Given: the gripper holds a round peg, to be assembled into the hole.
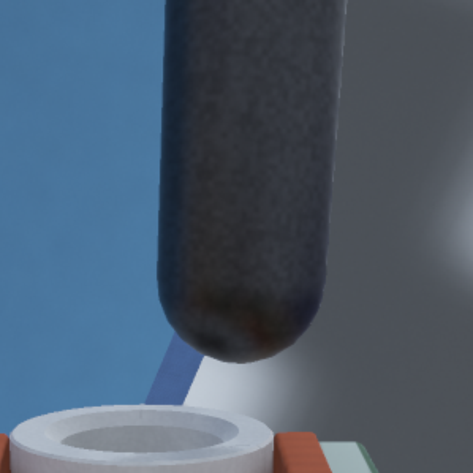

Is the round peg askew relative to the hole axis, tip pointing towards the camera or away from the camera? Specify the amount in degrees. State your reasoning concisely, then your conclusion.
Tip at (236, 361)
30 mm back along its center line: (248, 131)
If it were straight, that would be at (241, 130)
The difference has a component of 0.3 px away from the camera
At about 0.98 px/mm, that's 0.3 / 0.98 = 0.3 mm
Its tail end leans asin(0.3 / 30) = 1° that way, so its tip points towards the camera
Answer: towards, 1 degree

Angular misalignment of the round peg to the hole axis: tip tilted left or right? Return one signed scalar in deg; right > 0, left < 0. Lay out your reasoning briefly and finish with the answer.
Tip at (236, 361)
30 mm back along its center line: (248, 131)
If it were straight, that would be at (241, 130)
The difference has a component of 7.2 px right
At about 7.73 px/mm, that's 7.2 / 7.73 = 0.9 mm
Its tail end leans asin(0.9 / 30) = 2° that way, so its tip points left
Answer: -2
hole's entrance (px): (141, 429)
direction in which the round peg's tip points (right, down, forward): [-0.03, 0.97, 0.24]
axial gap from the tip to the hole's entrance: 9.4 mm
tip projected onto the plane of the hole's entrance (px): (234, 427)
